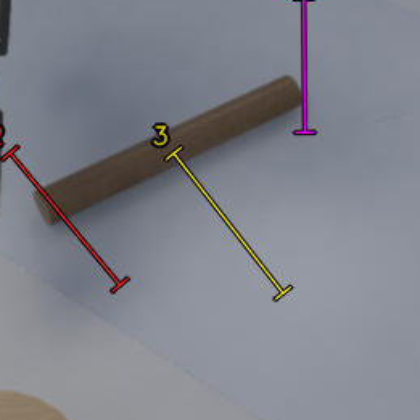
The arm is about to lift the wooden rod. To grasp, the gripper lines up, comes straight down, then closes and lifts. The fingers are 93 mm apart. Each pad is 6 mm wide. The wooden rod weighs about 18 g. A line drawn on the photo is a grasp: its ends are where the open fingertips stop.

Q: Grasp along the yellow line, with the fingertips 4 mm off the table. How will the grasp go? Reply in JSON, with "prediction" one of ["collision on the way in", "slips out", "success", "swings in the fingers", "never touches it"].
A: {"prediction": "collision on the way in"}
